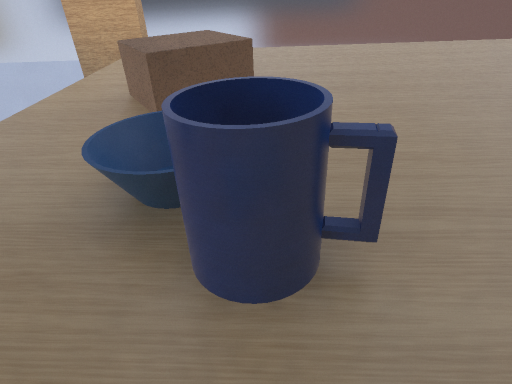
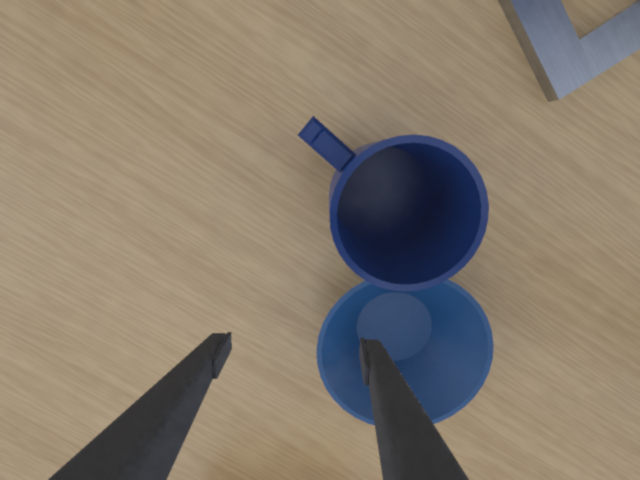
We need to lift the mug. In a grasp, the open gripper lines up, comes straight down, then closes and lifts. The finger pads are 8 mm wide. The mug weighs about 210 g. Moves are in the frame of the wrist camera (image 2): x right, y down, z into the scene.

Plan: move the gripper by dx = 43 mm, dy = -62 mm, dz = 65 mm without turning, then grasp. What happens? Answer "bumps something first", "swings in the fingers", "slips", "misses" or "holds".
bumps something first
